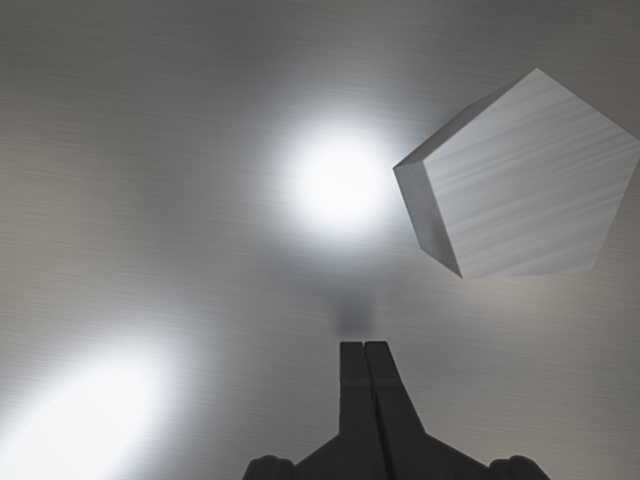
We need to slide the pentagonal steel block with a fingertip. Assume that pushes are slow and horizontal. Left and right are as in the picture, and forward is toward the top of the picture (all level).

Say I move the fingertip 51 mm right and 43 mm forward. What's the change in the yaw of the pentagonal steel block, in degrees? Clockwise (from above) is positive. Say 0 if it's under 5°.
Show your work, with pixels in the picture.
The push goes from (363, 363) to (550, 227).
In the picture, it goes mostly right.
The center of mass is at (491, 187).
The push's line passes below the center of mass.
Pushing right, below the center of mass, turns it counterclockwise.
Answer: -24

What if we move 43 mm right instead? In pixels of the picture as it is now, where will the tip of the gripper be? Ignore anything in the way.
(503, 365)
